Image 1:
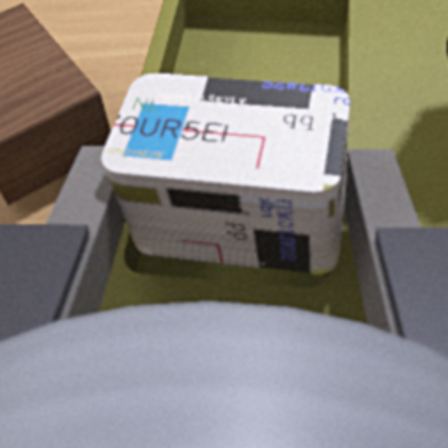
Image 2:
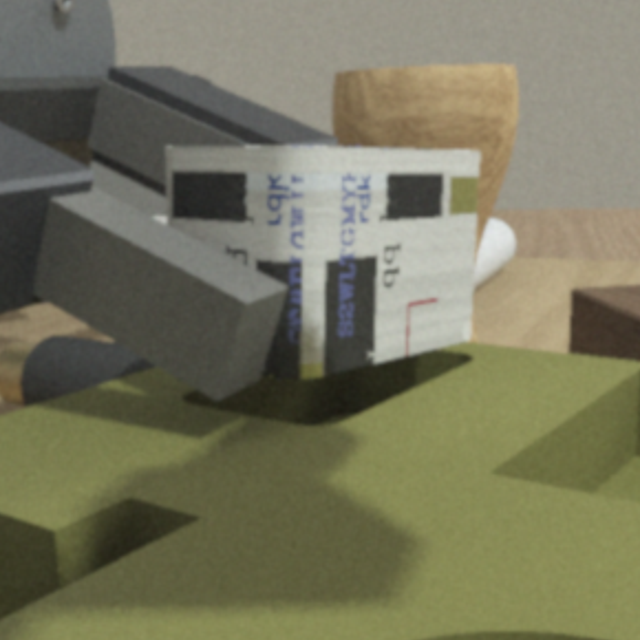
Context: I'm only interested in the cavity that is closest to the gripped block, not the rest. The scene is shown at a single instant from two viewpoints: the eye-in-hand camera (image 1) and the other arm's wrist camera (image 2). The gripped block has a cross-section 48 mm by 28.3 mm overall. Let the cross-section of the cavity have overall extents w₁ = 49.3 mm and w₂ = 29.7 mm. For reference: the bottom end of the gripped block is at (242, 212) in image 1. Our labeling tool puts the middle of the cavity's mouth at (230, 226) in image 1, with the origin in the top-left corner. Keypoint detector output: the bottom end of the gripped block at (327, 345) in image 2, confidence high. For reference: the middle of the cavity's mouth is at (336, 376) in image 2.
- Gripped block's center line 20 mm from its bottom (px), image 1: (233, 160)
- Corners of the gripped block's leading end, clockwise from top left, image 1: (161, 158), (348, 175), (336, 276), (129, 252)
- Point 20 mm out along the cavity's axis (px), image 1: (226, 178)
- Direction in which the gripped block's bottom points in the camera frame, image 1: [0.08, 0.65, 0.76]
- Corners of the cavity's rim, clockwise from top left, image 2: (167, 399), (343, 337), (484, 355), (325, 430)
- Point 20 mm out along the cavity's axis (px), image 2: (333, 255)
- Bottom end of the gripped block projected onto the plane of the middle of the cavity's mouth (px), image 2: (328, 380)
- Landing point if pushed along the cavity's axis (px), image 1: (242, 226)

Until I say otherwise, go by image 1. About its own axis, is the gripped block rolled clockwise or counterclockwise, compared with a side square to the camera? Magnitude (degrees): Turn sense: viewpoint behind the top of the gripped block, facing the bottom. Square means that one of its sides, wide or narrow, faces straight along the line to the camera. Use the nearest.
Clockwise, 19 degrees

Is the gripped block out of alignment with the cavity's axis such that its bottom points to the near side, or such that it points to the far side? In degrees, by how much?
Near side, 1 degree

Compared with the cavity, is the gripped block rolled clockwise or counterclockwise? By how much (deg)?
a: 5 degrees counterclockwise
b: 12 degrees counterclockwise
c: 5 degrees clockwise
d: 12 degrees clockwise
c

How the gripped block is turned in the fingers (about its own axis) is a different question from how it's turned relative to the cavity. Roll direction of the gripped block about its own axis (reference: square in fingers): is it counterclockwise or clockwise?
Clockwise

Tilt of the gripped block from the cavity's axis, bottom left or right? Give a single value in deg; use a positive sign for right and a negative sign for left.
3

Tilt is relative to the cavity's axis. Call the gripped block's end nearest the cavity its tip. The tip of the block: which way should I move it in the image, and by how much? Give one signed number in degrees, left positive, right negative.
3°

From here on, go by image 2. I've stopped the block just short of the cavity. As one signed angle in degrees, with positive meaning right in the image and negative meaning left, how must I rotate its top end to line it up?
-2°
